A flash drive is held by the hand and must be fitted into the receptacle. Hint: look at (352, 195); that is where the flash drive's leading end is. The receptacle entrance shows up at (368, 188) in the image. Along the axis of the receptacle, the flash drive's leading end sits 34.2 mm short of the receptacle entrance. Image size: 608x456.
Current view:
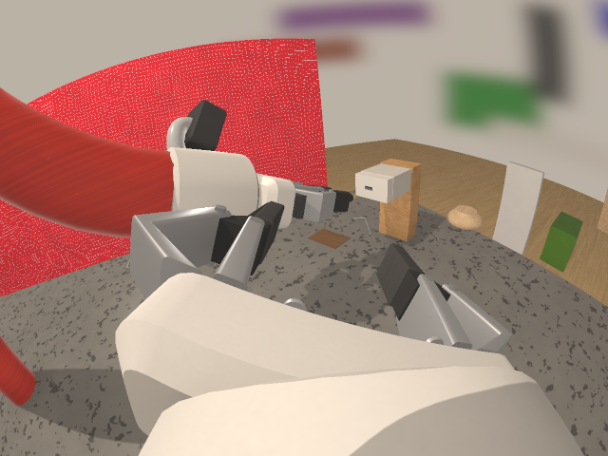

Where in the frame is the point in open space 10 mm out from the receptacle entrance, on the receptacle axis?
(364, 190)

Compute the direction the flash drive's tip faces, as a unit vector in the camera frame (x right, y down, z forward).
[0.66, -0.23, 0.72]

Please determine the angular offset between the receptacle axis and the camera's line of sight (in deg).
39 deg

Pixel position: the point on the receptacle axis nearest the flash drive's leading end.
(352, 195)

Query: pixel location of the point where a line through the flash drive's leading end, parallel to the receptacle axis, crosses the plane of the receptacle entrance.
(368, 188)

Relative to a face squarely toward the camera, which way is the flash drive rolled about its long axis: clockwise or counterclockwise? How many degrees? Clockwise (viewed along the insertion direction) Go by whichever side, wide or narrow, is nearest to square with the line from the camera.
Hard to tell from this view: probably between 43 deg clockwise and 9 deg clockwise. I'd look again from closer, or from another side.

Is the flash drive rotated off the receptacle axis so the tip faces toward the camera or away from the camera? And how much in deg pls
Unclear from this view: probably between 17 deg toward and 24 deg away. A closer look or another angle would help.

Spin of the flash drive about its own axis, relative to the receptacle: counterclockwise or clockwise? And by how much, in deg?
Can't tell exactly from this view: probably between 8 deg clockwise and 26 deg counterclockwise. A closer look or another angle would help.

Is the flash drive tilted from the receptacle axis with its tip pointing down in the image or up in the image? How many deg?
Hard to tell from this view: probably between 20 deg up and 21 deg down. I'd look again from closer, or from another side.
